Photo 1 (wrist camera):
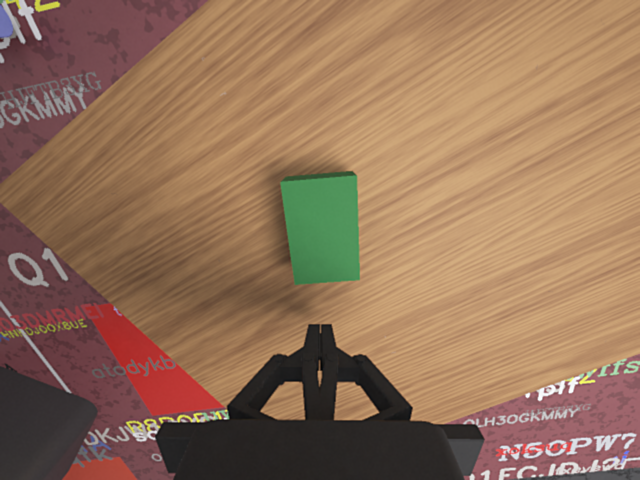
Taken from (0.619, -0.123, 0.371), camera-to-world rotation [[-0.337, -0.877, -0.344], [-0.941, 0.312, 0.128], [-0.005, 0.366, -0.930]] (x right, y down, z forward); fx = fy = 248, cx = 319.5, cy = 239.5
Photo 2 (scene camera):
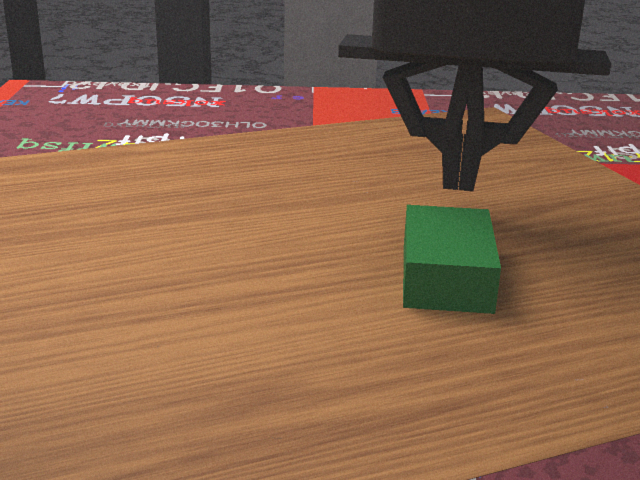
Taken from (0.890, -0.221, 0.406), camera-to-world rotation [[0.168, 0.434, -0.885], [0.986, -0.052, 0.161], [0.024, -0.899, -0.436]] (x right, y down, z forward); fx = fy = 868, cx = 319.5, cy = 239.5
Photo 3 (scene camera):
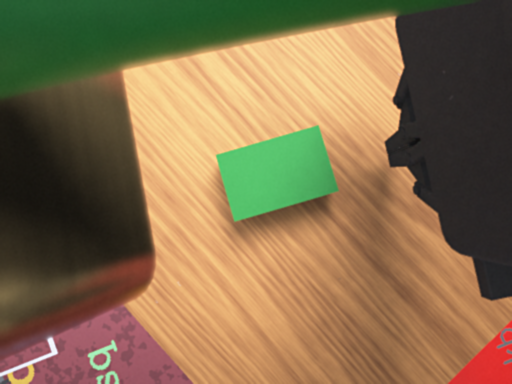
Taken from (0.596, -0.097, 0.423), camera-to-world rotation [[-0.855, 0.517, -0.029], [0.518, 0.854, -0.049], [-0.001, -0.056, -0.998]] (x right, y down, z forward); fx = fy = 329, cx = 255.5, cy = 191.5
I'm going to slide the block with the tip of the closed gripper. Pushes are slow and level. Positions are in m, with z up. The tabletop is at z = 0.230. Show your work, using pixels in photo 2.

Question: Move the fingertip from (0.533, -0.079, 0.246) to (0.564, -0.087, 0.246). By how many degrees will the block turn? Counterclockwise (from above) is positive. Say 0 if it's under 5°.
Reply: Center of mass: (448, 255)
Path: (481, 200) to (487, 229)
Looking along the push, its line passes 0.017 m left of the center of mass.
Pushing on the left turns it clockwise.
Answer: -11
